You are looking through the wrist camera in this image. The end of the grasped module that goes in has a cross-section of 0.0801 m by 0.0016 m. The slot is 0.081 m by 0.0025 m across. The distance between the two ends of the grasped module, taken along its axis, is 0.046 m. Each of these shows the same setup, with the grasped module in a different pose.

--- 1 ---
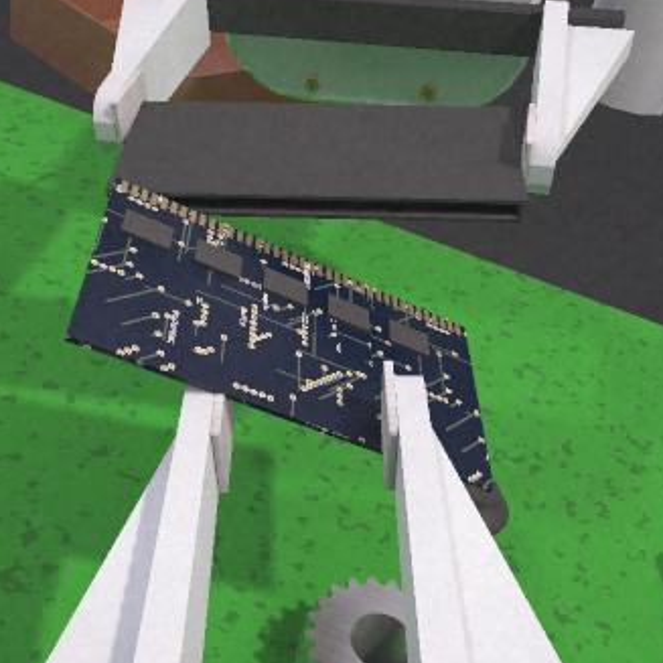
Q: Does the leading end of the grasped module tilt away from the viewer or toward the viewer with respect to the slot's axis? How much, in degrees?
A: 1° away
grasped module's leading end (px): (301, 259)
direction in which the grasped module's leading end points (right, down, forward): [-0.01, -0.69, 0.73]

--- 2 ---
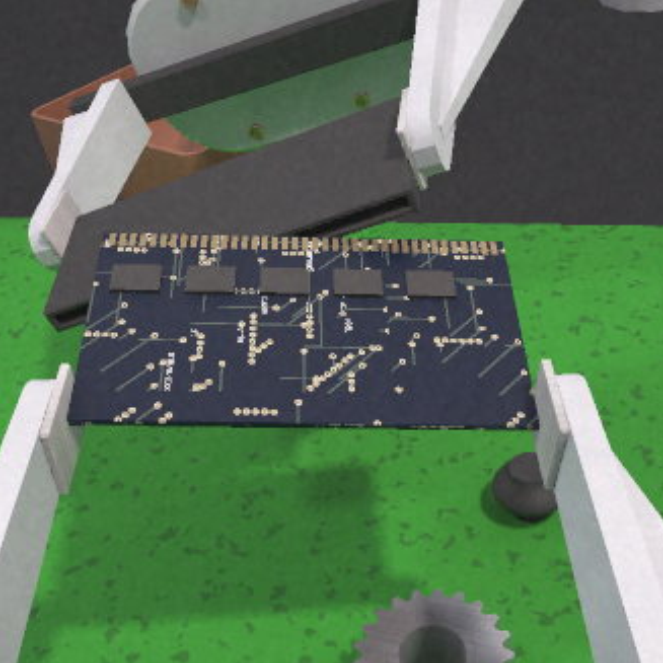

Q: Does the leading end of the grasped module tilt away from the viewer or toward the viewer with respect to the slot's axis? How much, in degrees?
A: 8° toward
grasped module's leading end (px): (305, 239)
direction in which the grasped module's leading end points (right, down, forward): [-0.02, -0.78, 0.62]

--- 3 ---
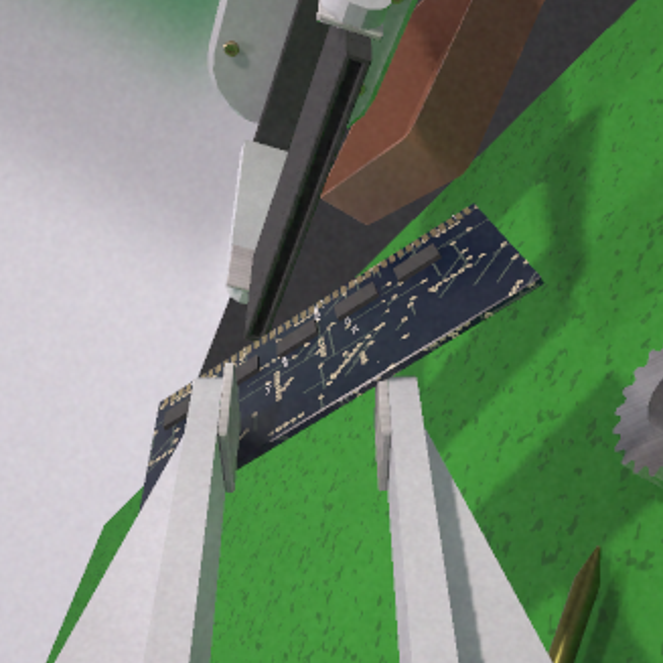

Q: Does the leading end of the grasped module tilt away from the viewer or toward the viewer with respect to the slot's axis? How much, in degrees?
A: 18° away
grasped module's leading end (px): (313, 308)
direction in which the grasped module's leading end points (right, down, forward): [-0.08, -0.43, 0.90]

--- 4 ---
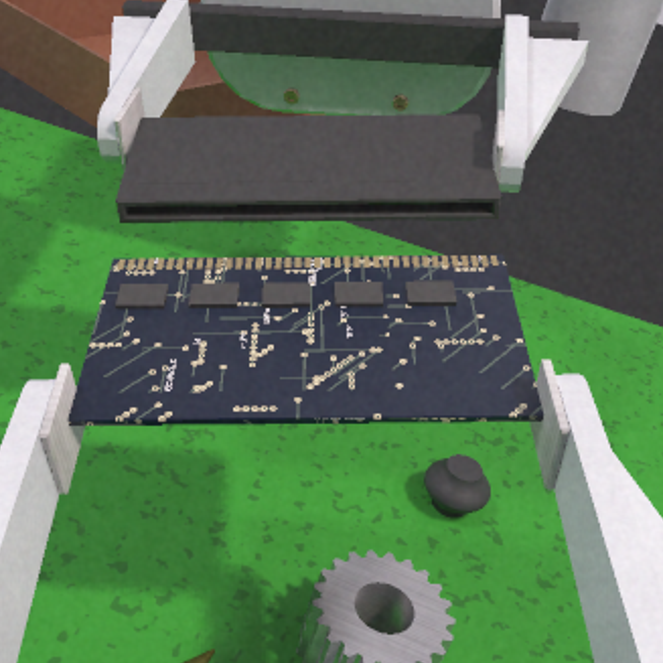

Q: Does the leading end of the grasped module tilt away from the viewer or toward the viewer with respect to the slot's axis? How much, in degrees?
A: 0°
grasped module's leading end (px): (308, 259)
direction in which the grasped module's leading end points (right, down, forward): [-0.01, -0.69, 0.73]

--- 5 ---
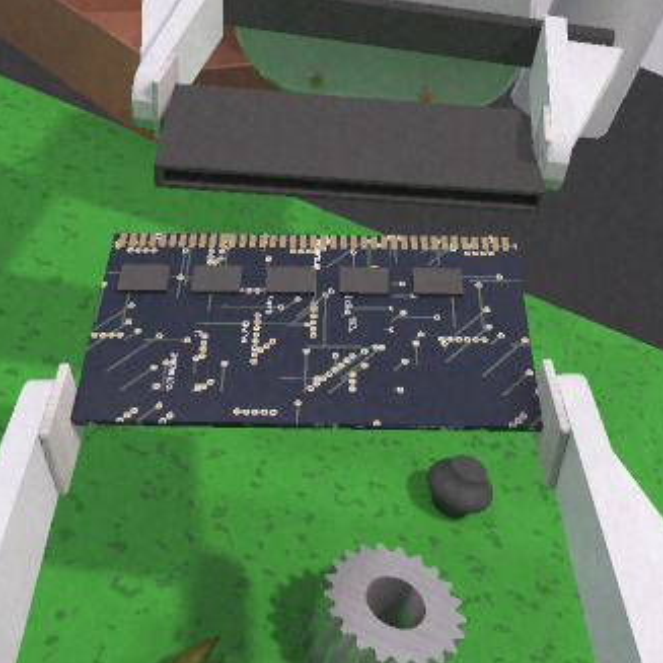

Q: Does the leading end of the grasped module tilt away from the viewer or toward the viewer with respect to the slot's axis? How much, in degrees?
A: 10° toward
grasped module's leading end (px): (313, 236)
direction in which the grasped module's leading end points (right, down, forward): [0.02, -0.79, 0.61]

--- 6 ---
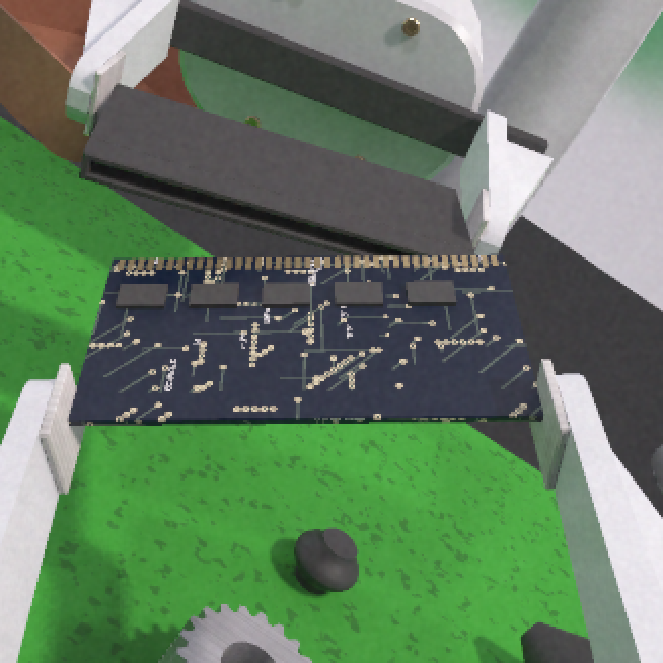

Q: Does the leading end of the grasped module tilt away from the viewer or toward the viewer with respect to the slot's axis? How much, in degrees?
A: 6° toward
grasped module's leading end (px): (308, 259)
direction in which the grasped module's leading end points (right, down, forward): [-0.01, -0.69, 0.73]

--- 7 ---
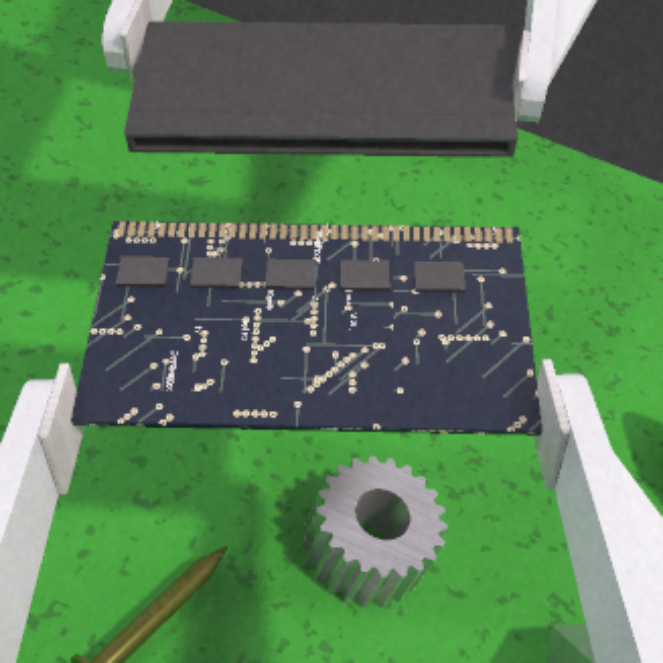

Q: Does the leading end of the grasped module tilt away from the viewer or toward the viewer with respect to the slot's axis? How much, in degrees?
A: 0°
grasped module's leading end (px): (314, 226)
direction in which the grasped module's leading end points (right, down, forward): [0.03, -0.84, 0.54]

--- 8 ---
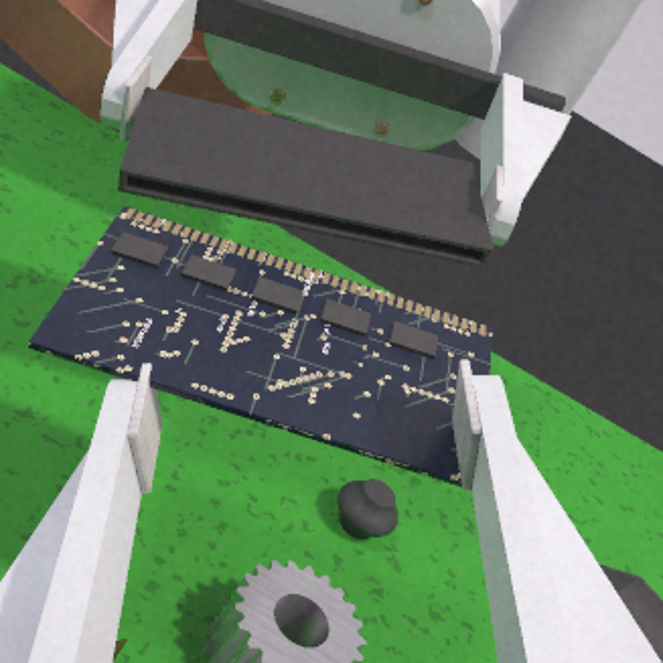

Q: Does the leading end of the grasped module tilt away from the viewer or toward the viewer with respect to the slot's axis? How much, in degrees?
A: 3° away
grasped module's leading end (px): (308, 269)
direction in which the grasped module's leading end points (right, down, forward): [0.18, -0.64, 0.75]
